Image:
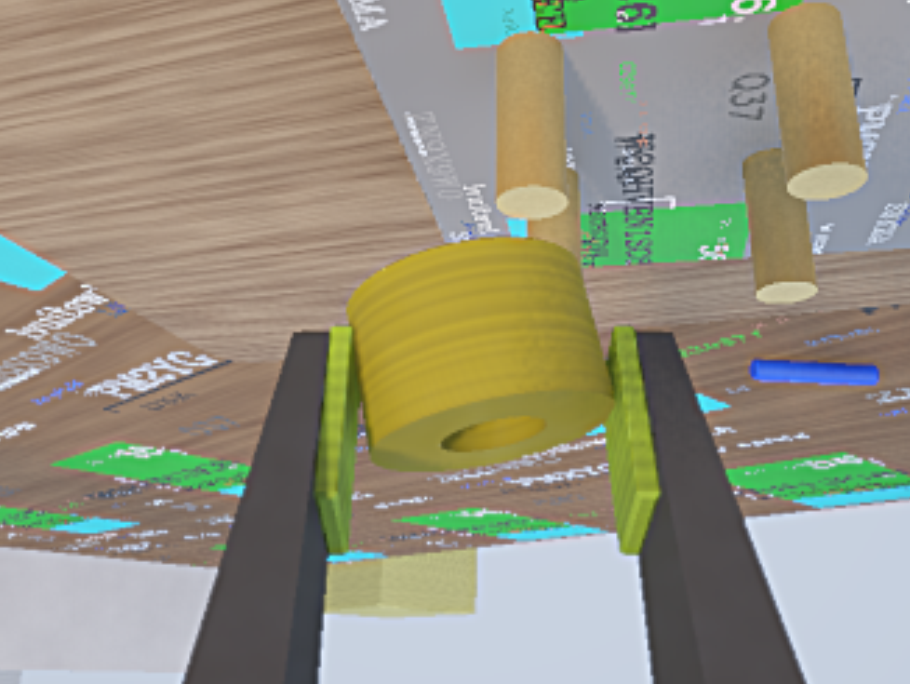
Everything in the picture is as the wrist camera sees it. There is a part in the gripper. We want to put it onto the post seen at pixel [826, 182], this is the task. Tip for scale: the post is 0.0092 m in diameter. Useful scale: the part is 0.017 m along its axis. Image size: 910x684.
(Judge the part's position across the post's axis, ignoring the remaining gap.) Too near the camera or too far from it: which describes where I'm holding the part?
Too near the camera.
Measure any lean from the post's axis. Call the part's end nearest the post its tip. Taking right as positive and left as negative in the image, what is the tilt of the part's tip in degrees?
-12°
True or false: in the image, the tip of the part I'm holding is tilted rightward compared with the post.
False
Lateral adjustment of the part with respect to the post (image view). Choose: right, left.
Right
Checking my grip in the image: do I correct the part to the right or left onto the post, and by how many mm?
Right, 42.4 mm
